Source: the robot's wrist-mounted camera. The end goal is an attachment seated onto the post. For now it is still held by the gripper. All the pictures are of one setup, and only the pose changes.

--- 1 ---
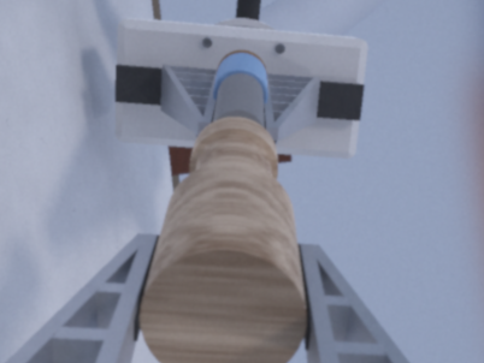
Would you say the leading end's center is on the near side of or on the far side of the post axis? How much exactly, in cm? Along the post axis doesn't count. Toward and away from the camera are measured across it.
0.19 cm to the near side

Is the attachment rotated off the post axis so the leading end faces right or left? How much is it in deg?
0.0°

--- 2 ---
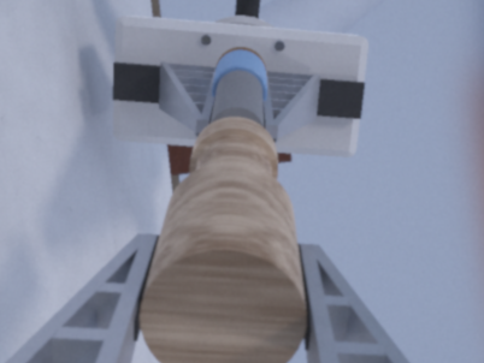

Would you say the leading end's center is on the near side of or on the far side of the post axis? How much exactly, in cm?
0.00 cm

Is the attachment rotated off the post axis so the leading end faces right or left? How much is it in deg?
0.0°

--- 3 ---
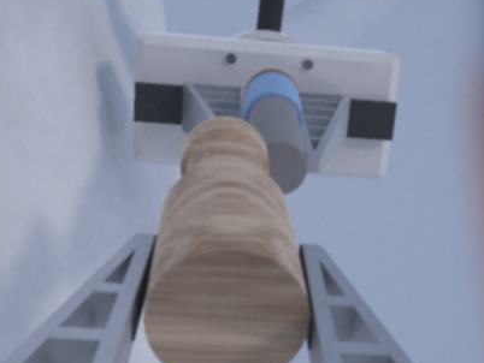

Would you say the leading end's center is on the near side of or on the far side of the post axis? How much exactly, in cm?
0.44 cm to the near side

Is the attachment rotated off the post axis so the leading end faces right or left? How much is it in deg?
2.6° left

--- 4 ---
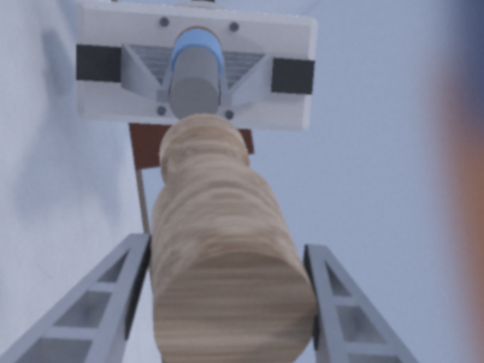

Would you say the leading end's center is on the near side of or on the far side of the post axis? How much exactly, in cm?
0.14 cm to the far side

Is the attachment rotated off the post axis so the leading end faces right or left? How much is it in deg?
4.9° left

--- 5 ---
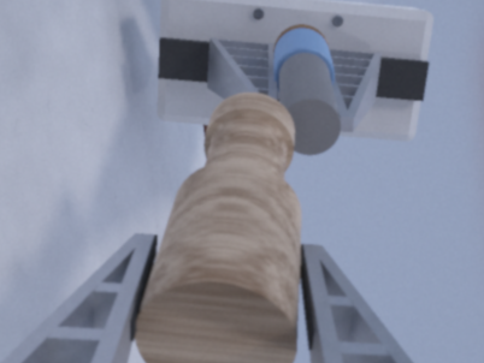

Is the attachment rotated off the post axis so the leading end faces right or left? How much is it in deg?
3.2° right

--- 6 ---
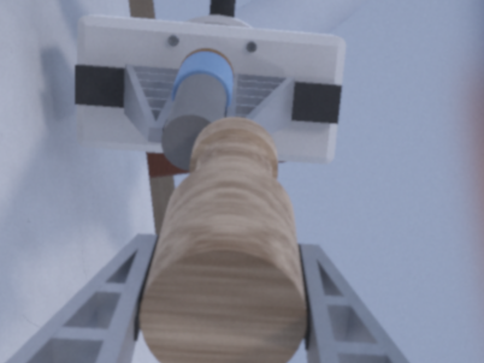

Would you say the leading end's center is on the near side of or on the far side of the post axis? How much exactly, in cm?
0.12 cm to the far side

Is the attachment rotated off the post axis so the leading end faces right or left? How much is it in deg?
0.3° right

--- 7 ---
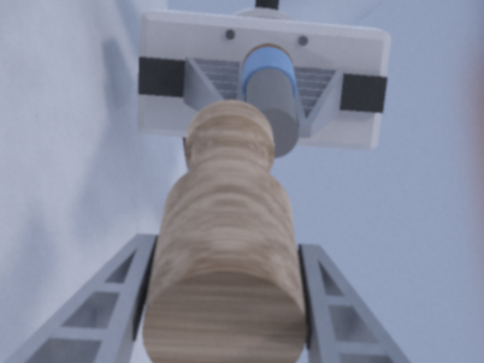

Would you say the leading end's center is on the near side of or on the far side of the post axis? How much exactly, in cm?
0.69 cm to the near side

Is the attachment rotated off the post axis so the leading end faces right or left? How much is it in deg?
1.3° left

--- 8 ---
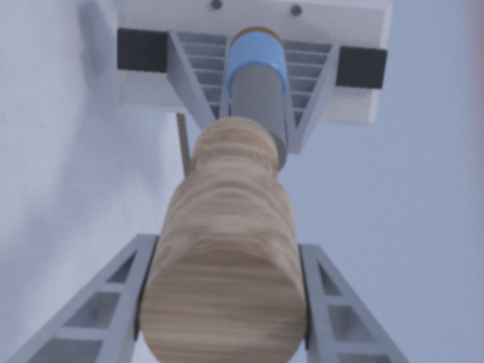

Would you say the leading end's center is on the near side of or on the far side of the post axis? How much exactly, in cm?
0.06 cm to the near side
